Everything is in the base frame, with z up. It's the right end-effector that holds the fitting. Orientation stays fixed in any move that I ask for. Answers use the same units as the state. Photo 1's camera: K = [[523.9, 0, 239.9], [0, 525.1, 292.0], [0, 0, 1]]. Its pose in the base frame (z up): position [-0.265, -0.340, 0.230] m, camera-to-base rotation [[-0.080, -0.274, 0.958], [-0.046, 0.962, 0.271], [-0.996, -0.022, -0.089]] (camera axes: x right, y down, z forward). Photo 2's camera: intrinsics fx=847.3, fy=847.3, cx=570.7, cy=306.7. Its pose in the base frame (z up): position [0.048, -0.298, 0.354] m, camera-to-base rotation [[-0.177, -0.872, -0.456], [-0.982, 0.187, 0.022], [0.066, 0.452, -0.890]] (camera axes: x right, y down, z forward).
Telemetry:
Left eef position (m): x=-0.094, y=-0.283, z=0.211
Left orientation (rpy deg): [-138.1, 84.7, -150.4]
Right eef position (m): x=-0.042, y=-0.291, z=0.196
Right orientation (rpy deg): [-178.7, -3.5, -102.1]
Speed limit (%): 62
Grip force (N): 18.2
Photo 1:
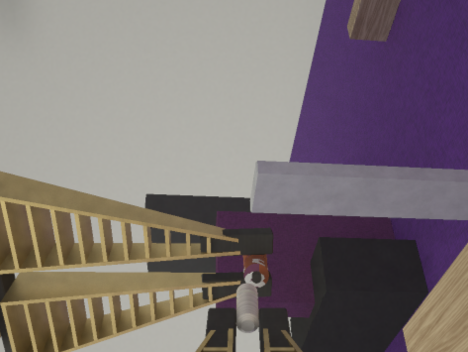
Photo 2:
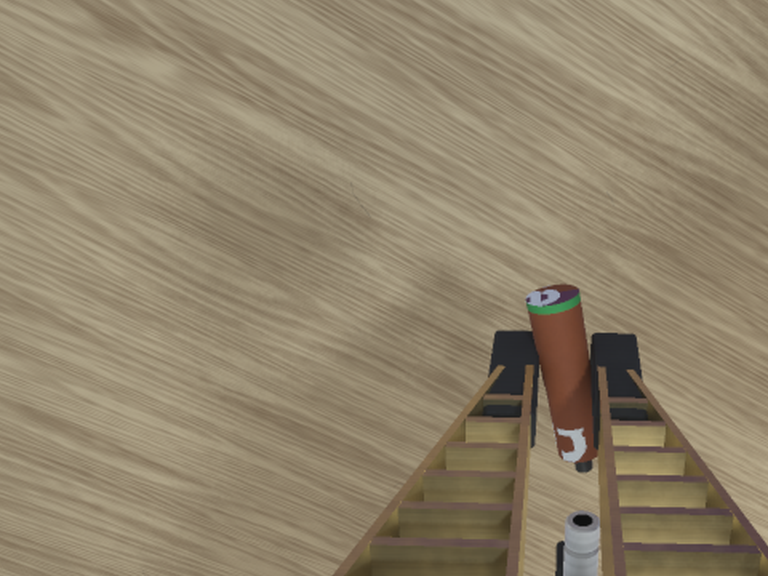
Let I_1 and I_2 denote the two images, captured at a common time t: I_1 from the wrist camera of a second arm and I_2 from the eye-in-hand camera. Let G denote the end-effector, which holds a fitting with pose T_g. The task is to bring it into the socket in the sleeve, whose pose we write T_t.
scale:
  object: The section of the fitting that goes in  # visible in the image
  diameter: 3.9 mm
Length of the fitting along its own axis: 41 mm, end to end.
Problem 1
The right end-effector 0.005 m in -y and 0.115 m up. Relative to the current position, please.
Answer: x=0.000, y=-0.005, z=0.115
